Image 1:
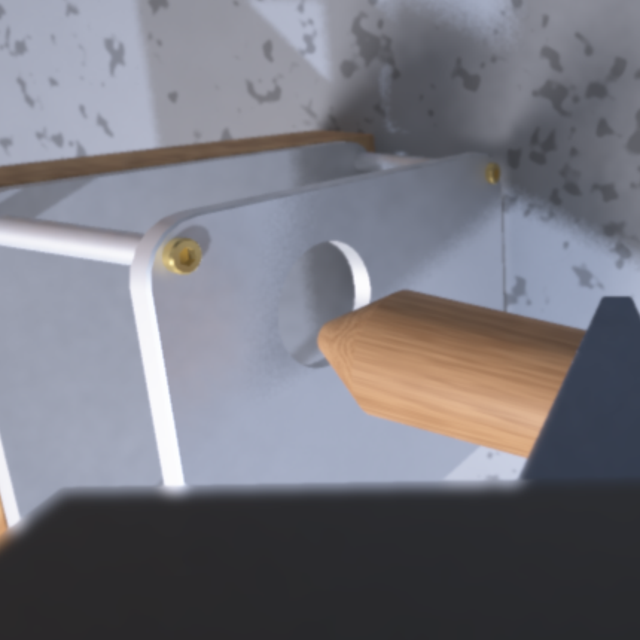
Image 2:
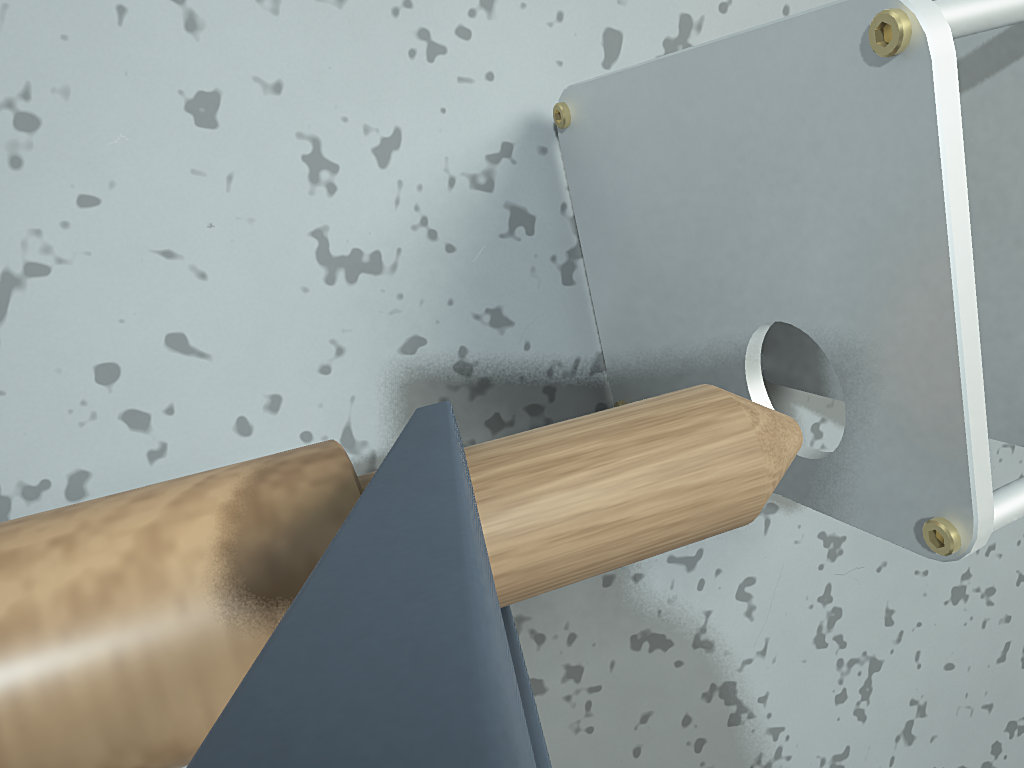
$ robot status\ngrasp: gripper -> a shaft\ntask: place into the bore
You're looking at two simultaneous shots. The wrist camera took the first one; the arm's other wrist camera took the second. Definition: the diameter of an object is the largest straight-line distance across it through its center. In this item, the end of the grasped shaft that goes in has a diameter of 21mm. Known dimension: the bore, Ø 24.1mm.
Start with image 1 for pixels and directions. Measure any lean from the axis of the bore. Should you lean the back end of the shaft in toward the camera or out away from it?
toward
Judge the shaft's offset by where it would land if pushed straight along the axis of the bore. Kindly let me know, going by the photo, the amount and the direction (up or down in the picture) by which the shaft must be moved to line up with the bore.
Up, 5.4 mm
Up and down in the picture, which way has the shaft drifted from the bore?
Down
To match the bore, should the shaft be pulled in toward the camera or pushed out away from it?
Pushed out
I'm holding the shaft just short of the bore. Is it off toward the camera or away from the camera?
It's off toward the camera.
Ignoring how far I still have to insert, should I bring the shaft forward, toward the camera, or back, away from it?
I should bring it back.
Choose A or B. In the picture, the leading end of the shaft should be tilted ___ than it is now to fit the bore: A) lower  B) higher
A
